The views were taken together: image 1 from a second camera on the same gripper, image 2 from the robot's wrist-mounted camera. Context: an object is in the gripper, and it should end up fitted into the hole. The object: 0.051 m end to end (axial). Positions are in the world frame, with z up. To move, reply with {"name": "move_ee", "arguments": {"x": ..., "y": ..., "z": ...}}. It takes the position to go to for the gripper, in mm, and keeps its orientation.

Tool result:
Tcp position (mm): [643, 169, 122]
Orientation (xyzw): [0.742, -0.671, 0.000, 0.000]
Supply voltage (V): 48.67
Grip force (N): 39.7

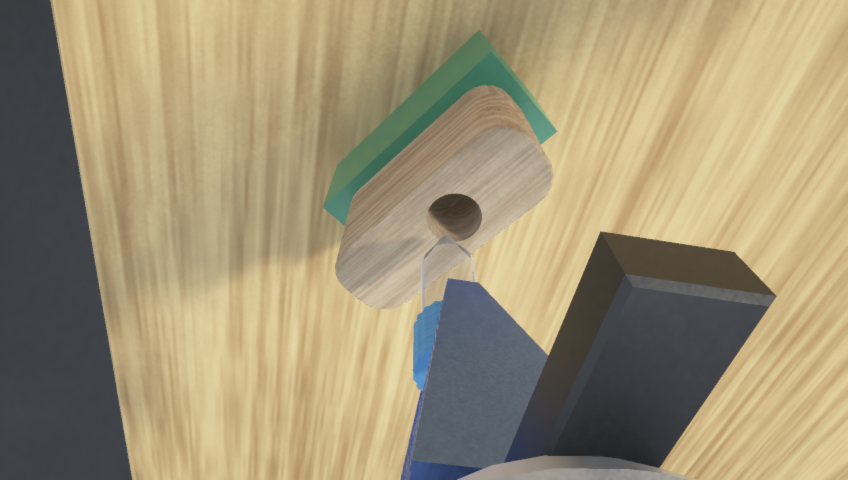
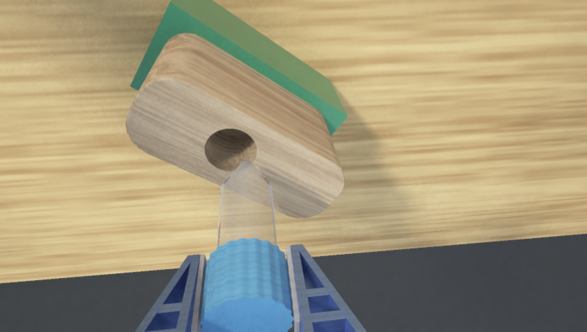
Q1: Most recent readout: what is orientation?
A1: [0.742, -0.671, 0.000, 0.000]
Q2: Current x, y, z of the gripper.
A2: [643, 169, 122]
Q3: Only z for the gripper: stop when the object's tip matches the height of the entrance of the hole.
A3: {"name": "move_ee", "arguments": {"x": 643, "y": 169, "z": 116}}
